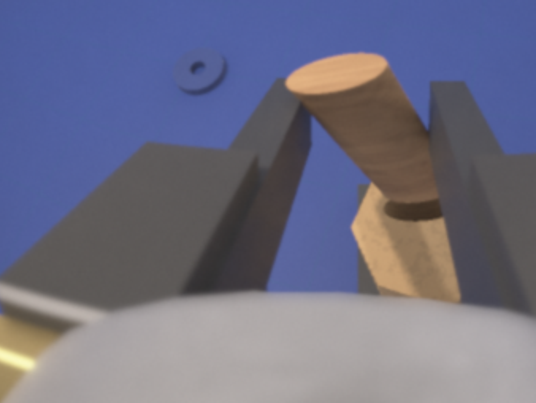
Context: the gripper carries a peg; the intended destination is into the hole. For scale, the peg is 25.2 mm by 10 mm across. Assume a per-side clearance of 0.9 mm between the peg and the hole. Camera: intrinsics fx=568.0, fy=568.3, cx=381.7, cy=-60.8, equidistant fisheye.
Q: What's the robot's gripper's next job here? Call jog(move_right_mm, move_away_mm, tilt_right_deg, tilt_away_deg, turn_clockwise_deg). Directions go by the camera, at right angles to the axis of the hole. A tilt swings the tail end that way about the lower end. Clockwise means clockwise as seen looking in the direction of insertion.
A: jog(-0.3, 1.5, 14, 1, -1)
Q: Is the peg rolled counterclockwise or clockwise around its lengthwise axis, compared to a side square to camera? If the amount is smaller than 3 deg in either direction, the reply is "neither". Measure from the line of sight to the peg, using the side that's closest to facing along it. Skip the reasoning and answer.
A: Clockwise
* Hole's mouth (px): (421, 206)
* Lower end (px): (420, 187)
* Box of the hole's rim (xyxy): [383, 191, 458, 221]
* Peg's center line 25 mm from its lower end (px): (396, 156)
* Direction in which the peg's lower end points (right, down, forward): [0.33, 0.71, 0.63]
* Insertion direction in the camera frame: [0.09, 0.76, 0.65]
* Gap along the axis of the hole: 19.8 mm
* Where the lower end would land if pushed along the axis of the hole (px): (422, 210)
